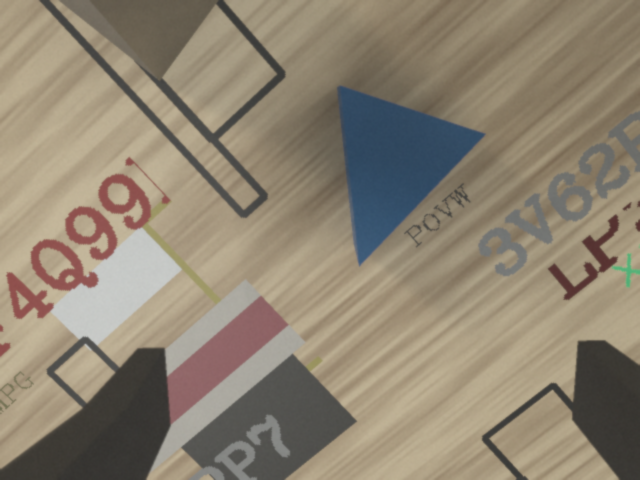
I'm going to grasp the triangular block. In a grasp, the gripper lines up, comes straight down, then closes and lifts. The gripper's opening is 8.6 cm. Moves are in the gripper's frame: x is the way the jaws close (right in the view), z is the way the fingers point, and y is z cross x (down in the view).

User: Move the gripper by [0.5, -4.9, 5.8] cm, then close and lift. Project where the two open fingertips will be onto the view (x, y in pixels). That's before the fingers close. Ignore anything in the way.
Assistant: [219, 136] and [522, 131]

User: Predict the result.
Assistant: It's held firmly, and lifts cleanly.

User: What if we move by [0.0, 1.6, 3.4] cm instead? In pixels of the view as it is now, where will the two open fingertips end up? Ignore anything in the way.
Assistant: [201, 386] and [520, 381]
